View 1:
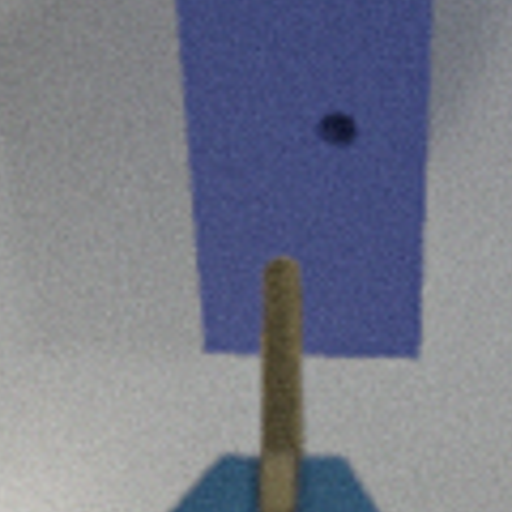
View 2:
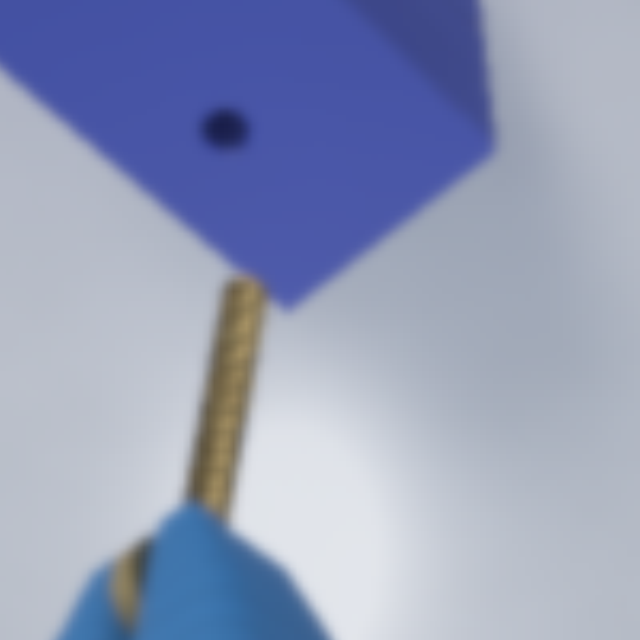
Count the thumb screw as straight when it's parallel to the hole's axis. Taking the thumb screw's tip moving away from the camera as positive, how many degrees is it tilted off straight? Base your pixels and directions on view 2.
-3.3°
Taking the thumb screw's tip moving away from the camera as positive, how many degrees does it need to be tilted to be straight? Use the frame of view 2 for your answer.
3.3°
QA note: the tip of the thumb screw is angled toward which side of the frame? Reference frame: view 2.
Right
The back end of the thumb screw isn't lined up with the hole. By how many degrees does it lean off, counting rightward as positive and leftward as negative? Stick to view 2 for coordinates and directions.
-3.0°
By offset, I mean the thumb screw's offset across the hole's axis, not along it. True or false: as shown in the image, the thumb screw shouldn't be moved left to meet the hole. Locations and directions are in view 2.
False
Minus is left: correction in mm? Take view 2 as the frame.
-3.3 mm
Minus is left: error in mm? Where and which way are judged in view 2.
3.3 mm
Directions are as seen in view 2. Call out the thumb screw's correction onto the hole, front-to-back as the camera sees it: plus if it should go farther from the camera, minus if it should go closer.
+2.6 mm
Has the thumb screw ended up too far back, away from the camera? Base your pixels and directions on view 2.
No
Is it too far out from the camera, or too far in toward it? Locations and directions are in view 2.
Too far in toward the camera, 2.6 mm.
